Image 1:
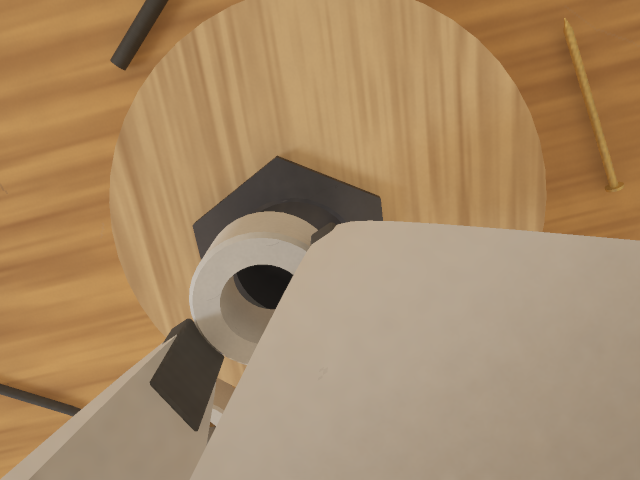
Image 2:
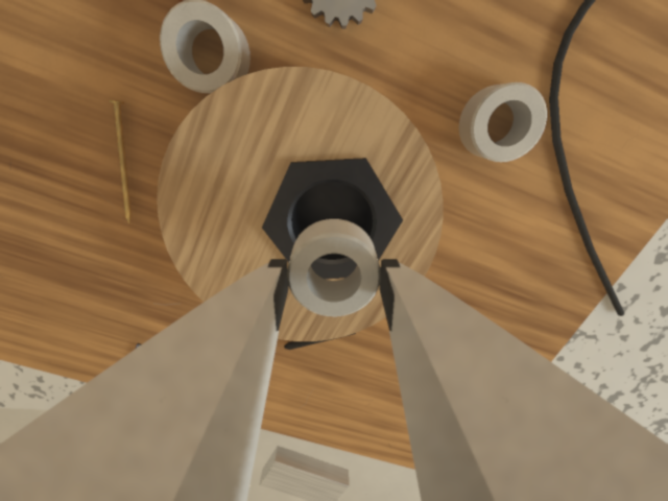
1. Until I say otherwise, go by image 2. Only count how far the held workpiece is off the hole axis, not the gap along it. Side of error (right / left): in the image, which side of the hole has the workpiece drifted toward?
Right
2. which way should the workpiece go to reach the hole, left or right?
left
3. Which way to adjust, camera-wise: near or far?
Near.
